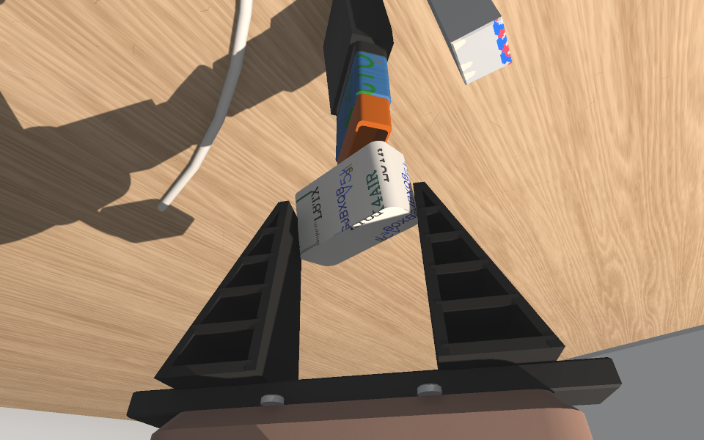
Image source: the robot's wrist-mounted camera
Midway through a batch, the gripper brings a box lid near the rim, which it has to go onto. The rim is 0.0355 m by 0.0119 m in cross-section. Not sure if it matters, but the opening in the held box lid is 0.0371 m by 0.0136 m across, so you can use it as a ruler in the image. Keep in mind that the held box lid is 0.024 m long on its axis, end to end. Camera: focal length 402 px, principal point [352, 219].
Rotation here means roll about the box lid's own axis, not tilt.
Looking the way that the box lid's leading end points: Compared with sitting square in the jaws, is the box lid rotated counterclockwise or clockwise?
counterclockwise
